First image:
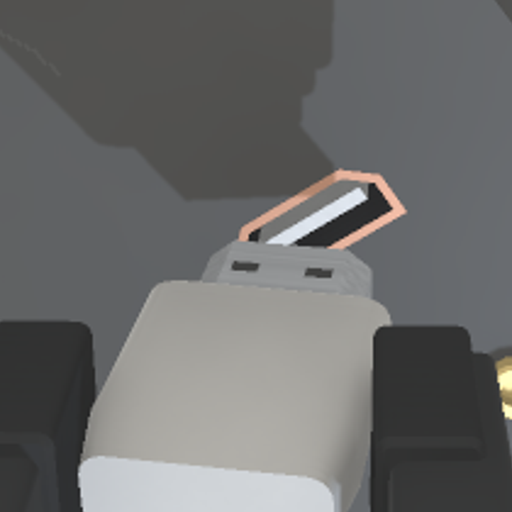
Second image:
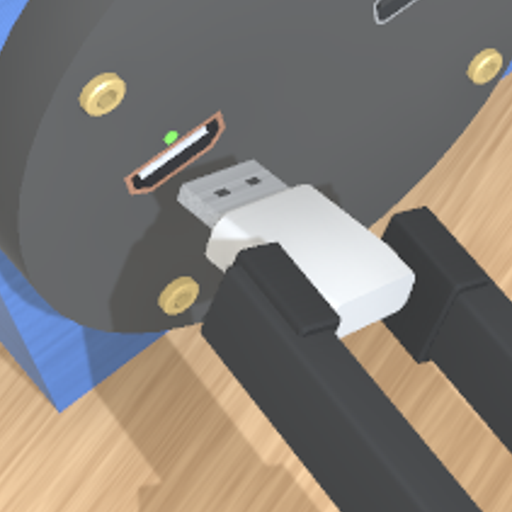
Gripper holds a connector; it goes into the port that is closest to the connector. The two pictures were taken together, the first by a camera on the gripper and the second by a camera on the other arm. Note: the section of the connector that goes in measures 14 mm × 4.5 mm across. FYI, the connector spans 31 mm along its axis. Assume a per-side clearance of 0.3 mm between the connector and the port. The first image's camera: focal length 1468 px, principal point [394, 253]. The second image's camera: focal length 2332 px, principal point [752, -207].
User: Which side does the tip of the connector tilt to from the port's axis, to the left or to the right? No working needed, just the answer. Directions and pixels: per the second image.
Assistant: Left

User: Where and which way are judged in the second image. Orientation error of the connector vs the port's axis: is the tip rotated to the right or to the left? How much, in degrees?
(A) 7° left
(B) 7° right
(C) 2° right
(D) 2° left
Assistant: A

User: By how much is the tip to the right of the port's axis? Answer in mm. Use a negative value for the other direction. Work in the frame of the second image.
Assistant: 1.0

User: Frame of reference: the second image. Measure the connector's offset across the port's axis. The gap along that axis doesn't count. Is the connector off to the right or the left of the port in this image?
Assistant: The right

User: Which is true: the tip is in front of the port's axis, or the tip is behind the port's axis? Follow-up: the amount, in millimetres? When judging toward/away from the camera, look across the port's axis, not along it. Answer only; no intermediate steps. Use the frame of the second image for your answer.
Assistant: Behind, 0.6 mm

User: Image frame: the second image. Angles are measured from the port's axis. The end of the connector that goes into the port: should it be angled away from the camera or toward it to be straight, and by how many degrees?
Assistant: Away from the camera, 2°

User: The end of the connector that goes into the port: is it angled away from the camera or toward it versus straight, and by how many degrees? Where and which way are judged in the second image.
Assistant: Toward the camera, 2°

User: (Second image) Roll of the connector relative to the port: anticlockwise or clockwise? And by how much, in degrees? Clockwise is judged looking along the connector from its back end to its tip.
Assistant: Clockwise, 35°

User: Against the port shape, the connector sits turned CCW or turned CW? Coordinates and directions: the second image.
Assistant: CW
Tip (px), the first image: [292, 266]
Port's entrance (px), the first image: [311, 227]
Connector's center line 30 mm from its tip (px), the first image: [209, 493]
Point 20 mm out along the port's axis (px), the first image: [292, 340]
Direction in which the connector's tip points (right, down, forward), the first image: [0.13, -0.51, 0.85]
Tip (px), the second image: [212, 183]
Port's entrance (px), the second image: [177, 156]
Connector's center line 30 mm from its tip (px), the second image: [364, 303]
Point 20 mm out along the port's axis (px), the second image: [260, 246]
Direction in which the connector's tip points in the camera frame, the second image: [-0.78, -0.47, 0.41]
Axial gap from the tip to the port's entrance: 6.9 mm
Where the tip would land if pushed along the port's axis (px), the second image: [184, 153]
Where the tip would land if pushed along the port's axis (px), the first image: [298, 230]

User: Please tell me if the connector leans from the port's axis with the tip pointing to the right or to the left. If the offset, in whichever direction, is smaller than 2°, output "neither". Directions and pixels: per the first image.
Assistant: Right

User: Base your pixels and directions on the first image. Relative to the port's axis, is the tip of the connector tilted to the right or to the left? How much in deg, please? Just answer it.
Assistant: Right, 5°
